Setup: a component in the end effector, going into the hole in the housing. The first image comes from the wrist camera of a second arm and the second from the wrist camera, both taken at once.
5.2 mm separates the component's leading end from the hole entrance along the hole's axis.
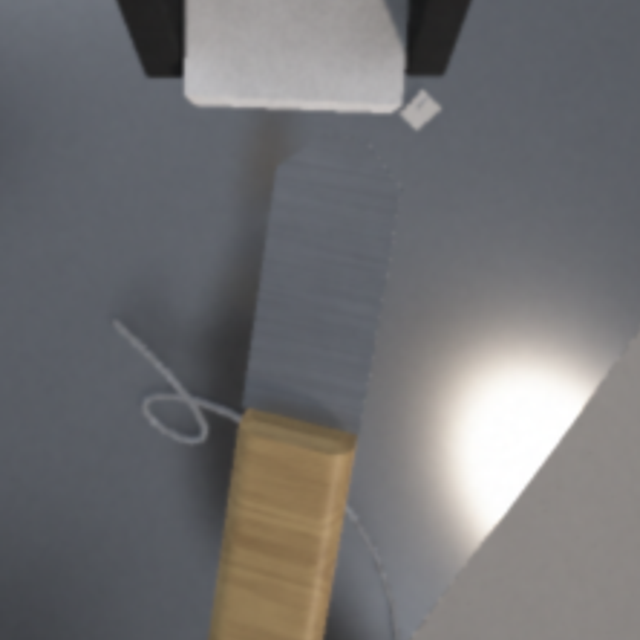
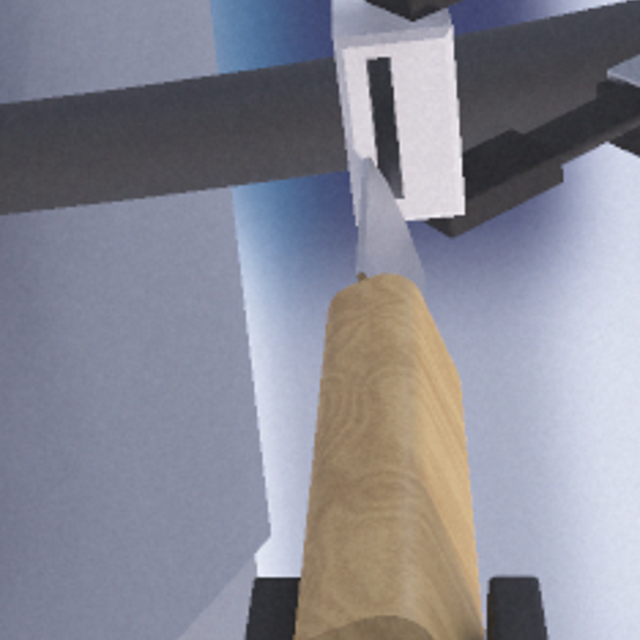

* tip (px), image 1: x=345, y=136
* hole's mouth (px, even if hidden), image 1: x=284, y=106
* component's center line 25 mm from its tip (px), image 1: x=325, y=263
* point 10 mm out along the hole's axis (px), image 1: x=282, y=159
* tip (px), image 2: x=394, y=202
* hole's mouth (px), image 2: x=385, y=131
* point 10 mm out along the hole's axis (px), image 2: x=387, y=154
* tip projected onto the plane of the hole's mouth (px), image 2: x=393, y=189
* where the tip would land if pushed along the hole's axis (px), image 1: x=346, y=108

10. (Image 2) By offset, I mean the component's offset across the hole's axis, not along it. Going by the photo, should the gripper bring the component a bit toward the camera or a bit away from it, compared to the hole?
A bit toward the camera, 12 mm.

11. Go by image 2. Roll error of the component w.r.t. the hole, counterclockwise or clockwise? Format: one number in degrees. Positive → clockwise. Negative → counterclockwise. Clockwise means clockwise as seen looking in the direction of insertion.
-18

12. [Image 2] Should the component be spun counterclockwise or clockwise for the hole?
Clockwise

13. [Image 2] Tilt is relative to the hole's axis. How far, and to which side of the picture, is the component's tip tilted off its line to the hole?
2° to the right

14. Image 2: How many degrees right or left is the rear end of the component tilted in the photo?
2° left.

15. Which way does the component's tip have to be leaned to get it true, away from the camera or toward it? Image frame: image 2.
Toward

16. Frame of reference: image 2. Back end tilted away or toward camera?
toward

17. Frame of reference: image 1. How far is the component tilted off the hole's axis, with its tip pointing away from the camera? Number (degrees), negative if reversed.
-1
